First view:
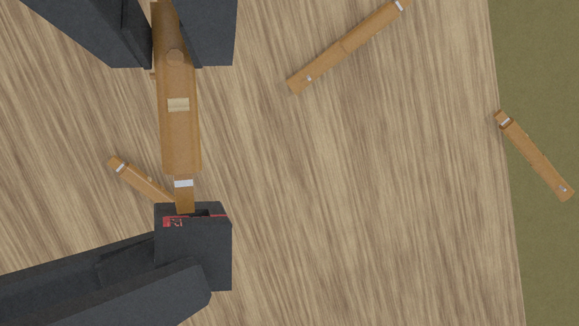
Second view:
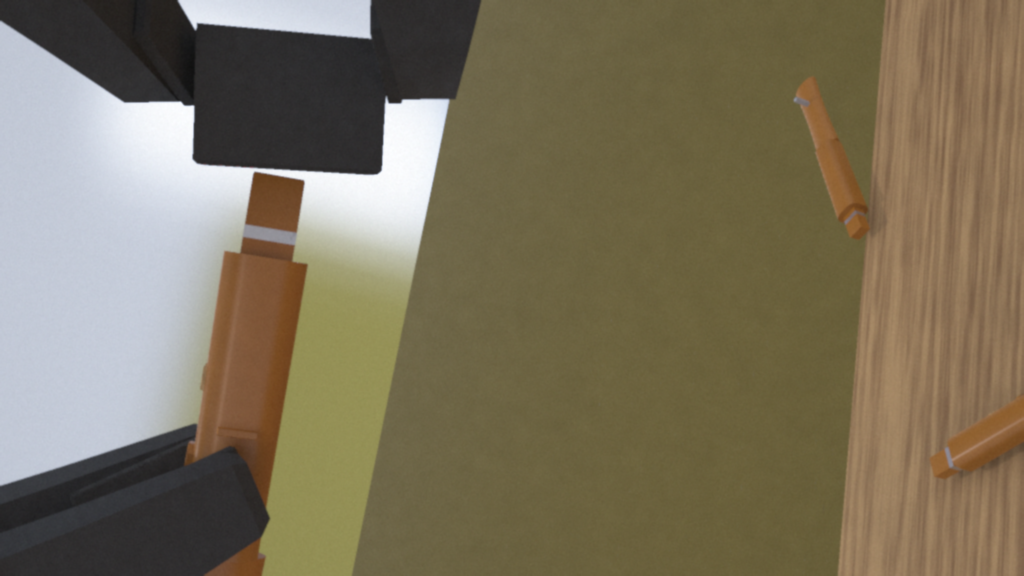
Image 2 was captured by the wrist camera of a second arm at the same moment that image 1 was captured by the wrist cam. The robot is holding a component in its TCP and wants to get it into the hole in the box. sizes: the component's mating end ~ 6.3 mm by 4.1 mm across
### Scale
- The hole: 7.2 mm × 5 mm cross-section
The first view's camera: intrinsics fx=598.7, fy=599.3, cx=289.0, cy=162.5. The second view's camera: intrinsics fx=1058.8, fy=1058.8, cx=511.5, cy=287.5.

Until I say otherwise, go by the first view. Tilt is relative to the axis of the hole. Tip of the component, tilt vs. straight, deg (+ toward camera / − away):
-7°
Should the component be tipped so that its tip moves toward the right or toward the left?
Its tip should move toward the left.
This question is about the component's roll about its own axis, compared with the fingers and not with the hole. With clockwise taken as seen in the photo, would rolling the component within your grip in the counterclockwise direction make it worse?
Yes
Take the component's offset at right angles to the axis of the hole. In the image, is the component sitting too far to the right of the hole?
No
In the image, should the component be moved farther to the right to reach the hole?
Yes
